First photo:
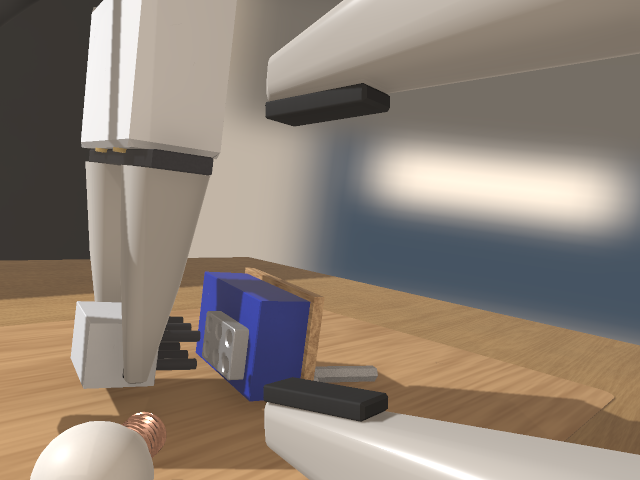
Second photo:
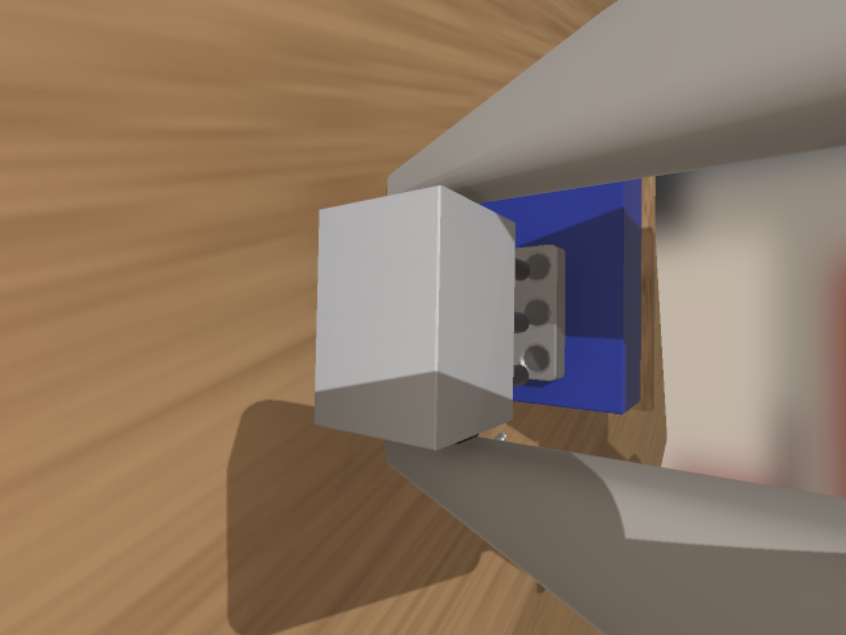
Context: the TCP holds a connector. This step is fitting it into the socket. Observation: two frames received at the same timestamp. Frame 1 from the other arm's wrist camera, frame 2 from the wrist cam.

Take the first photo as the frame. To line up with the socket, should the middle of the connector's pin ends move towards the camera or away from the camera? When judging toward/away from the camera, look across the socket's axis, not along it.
Away

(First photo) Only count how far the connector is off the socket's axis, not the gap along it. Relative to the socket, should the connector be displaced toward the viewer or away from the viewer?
Away from the viewer
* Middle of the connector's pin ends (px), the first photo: (188, 341)
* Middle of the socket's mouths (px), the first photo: (217, 344)
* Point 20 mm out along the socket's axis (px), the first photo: (173, 345)
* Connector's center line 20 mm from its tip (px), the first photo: (141, 342)
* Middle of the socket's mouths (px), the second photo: (513, 312)
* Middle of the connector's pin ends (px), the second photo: (496, 322)
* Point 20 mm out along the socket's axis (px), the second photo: (477, 310)
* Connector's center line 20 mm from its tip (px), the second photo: (452, 320)
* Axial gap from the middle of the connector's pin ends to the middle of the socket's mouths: 15 mm
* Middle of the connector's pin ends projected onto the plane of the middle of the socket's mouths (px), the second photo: (521, 322)
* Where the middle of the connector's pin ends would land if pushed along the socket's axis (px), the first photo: (219, 341)

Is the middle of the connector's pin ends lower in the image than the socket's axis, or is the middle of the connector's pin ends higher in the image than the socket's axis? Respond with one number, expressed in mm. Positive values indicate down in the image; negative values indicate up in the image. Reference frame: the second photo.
3

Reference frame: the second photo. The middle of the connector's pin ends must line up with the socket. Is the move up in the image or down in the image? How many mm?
3 mm up

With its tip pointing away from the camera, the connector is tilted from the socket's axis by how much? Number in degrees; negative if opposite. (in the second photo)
1
